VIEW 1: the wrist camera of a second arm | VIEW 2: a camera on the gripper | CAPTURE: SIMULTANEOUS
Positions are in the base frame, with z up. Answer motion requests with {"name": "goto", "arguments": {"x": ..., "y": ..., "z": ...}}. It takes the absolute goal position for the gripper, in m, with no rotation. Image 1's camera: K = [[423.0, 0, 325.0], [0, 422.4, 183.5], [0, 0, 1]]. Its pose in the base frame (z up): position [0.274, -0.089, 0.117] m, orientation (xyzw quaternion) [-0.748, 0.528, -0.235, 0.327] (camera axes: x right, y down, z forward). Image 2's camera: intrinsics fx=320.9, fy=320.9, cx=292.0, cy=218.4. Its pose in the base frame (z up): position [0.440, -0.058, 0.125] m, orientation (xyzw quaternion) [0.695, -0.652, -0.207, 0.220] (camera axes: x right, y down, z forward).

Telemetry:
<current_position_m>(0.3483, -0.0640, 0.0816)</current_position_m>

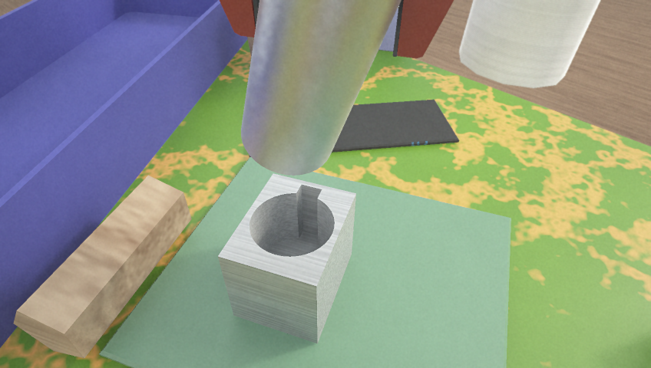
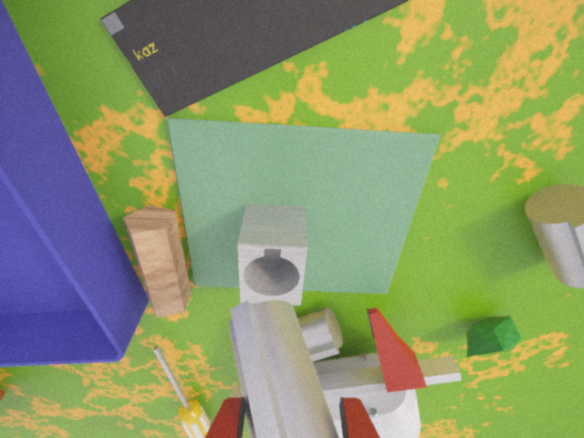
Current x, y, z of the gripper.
(0.3483, -0.0640, 0.0816)
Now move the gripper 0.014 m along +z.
{"name": "goto", "arguments": {"x": 0.3483, "y": -0.0640, "z": 0.0956}}
